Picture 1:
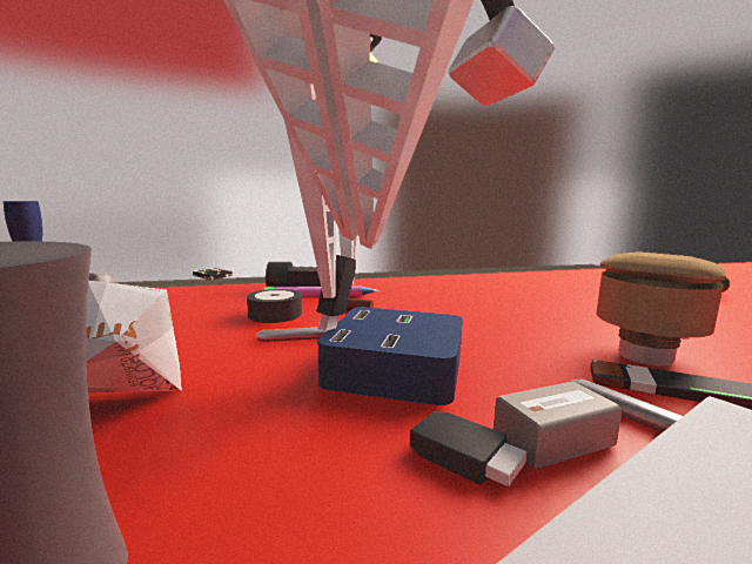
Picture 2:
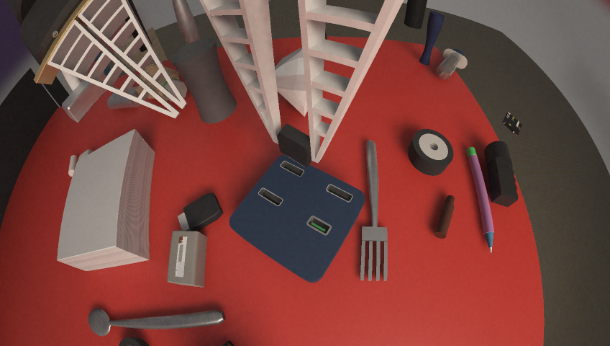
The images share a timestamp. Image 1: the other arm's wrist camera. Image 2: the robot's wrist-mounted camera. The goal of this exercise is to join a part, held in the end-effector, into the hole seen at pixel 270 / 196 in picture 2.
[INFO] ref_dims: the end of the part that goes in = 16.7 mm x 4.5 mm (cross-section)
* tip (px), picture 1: (327, 328)
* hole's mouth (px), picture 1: (390, 340)
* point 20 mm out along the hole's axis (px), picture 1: (391, 301)
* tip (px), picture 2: (296, 158)
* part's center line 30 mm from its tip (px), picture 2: (296, 141)
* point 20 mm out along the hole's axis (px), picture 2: (263, 182)
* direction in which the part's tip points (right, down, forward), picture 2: [-0.03, 0.28, 0.96]
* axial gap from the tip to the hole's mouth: 3 mm
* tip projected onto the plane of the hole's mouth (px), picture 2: (297, 161)
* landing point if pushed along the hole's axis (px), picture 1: (327, 334)
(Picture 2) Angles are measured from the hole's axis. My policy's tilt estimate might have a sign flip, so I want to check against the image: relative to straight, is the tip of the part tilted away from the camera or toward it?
The tip is tilted away from the camera.
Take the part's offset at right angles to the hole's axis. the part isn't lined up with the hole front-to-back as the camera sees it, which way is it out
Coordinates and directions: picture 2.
back, away from the camera
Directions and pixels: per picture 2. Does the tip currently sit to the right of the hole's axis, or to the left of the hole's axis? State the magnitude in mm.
right, 25 mm
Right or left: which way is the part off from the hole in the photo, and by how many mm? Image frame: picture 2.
Right, 25 mm
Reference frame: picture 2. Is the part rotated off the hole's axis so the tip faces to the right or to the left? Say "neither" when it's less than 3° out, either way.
neither
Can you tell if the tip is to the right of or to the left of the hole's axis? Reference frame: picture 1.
left
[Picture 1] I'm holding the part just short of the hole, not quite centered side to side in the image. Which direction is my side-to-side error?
Leftward.
